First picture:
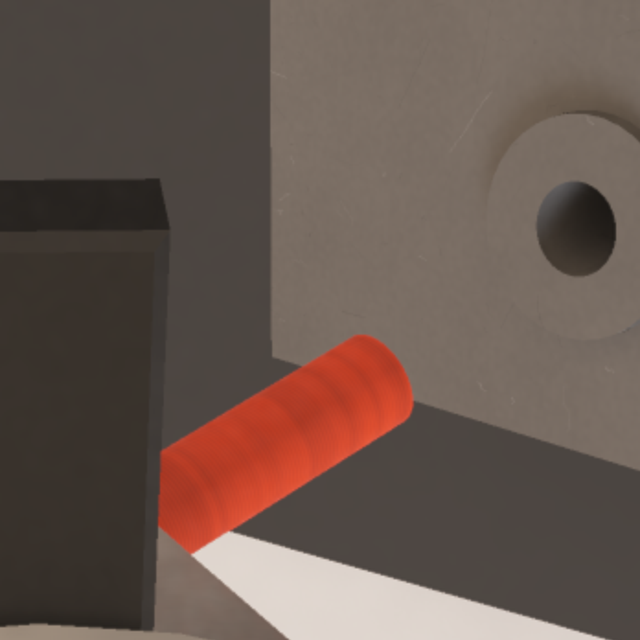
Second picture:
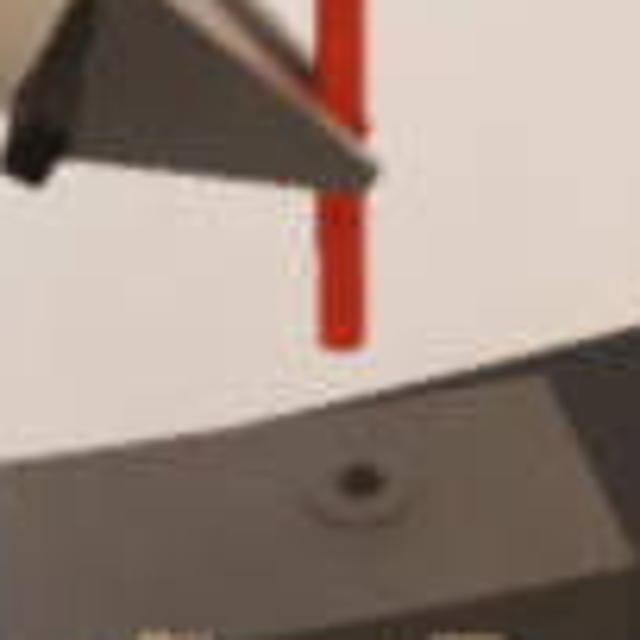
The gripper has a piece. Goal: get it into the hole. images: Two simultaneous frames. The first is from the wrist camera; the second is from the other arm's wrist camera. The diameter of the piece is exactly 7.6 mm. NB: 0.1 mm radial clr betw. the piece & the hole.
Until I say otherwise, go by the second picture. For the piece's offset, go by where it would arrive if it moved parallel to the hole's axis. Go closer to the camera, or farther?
Closer.
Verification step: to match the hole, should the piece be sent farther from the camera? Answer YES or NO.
NO
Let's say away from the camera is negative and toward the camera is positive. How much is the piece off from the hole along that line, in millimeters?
-6 mm
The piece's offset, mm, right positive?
-2 mm
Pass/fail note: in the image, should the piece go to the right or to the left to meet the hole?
To the right
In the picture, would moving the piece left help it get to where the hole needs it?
No
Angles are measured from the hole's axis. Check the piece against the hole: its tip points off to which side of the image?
Left
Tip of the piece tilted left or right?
Left
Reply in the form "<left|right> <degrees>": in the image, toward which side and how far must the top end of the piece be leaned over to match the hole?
left 2
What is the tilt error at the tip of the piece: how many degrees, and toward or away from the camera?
14° toward the camera
